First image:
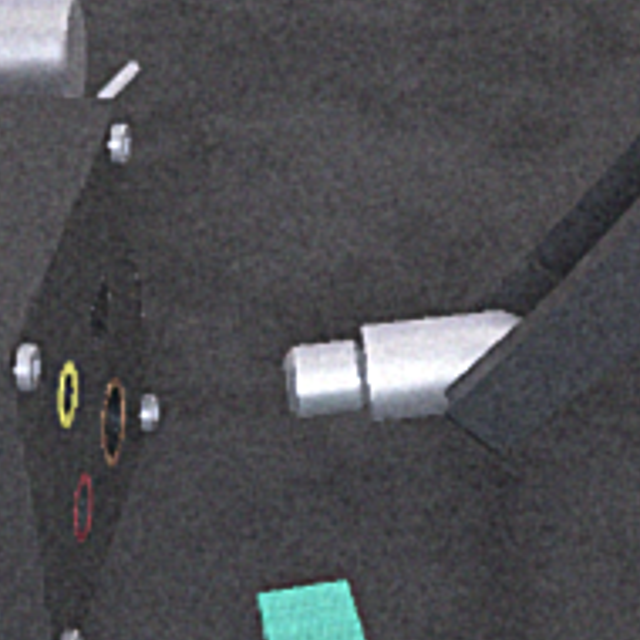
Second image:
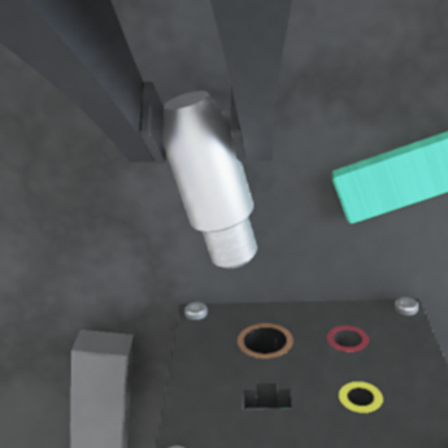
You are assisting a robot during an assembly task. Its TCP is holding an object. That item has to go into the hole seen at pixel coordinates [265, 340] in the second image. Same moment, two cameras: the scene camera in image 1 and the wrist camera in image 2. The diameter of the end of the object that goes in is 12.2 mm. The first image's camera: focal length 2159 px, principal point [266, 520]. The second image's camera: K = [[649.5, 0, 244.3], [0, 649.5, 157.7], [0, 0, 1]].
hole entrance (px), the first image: [113, 421]
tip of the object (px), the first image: [286, 383]
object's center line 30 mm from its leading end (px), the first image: [458, 363]
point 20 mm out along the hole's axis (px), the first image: [225, 428]
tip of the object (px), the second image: [236, 258]
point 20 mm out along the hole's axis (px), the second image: [263, 279]
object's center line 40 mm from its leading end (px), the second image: [192, 119]
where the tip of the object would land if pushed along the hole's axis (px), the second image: [240, 352]
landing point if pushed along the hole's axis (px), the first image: [119, 373]
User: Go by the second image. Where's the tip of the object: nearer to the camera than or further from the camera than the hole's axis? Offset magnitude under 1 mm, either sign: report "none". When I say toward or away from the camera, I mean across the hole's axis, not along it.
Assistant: nearer
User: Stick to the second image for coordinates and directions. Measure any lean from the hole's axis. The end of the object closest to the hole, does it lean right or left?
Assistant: It leans right.
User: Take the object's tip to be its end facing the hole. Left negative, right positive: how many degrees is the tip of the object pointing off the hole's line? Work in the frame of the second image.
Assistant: 13°
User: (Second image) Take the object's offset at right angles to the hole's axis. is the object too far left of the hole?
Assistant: yes
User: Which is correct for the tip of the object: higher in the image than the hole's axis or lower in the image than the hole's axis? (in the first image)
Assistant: higher
